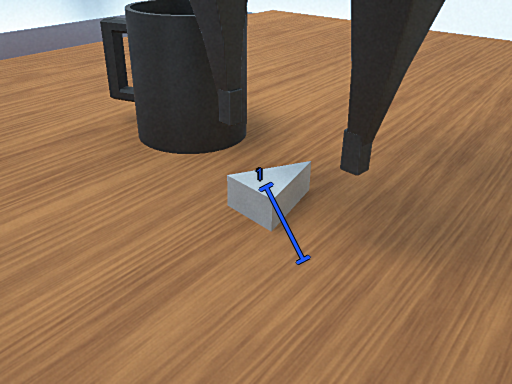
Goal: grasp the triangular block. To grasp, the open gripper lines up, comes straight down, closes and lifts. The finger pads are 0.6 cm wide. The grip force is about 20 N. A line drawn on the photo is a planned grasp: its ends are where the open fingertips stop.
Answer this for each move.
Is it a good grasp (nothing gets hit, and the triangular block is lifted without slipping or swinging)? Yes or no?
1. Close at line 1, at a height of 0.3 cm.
Yes
